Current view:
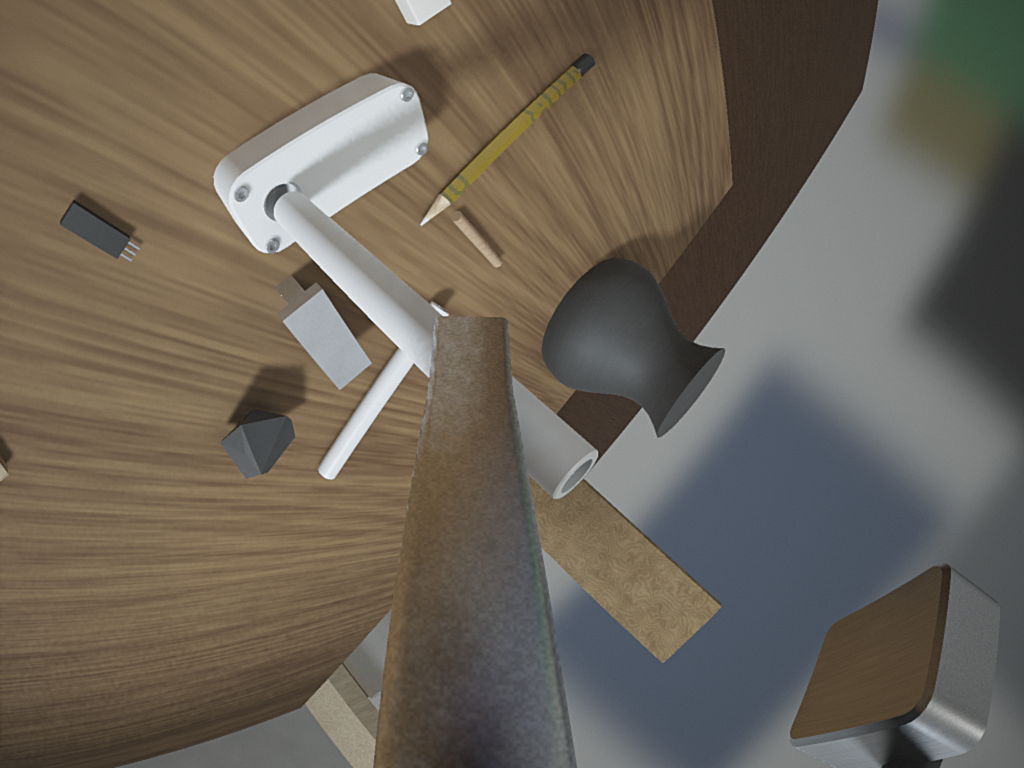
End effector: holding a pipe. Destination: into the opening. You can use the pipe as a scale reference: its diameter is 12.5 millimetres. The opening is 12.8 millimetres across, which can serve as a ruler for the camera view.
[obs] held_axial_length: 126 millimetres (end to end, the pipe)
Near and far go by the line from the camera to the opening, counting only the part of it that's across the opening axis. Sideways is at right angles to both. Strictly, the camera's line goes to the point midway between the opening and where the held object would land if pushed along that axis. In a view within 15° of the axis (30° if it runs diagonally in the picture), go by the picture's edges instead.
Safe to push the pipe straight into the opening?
Yes. It's lined up and straight, so slide it straight in.

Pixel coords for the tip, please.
(290, 208)

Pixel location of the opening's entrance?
(283, 201)

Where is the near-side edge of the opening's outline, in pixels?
(272, 190)

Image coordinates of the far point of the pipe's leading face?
(301, 218)

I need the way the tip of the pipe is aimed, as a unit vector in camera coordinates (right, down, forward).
[-0.67, -0.60, 0.44]

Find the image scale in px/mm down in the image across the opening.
2.9

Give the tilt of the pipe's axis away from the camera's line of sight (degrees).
33°

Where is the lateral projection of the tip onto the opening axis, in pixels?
(290, 208)

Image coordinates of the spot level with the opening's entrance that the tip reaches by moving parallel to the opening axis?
(283, 201)
